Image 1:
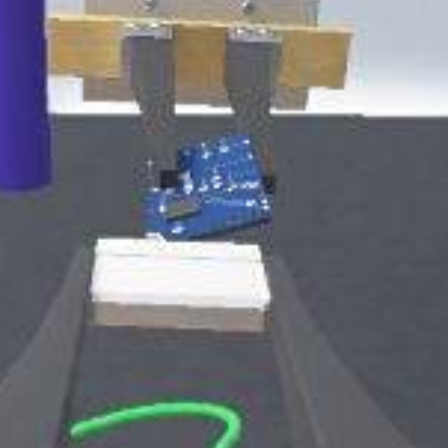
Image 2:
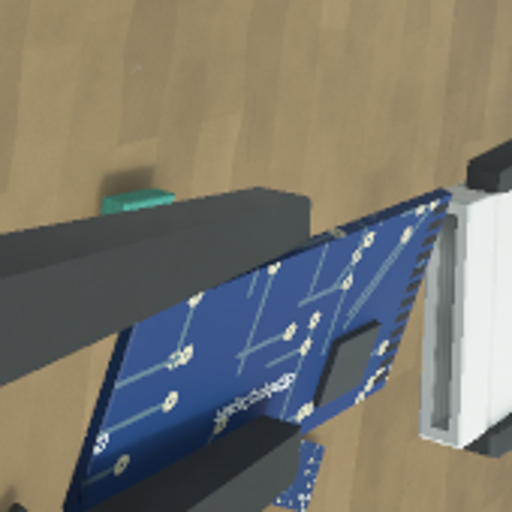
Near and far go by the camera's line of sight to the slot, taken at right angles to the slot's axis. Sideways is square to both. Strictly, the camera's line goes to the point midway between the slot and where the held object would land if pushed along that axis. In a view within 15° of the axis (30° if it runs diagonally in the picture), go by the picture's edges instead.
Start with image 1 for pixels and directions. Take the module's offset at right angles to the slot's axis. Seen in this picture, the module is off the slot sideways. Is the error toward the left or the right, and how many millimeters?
Toward the right, 6 mm

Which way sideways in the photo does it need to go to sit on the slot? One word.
left

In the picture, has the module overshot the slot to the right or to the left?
It has overshot to the right.
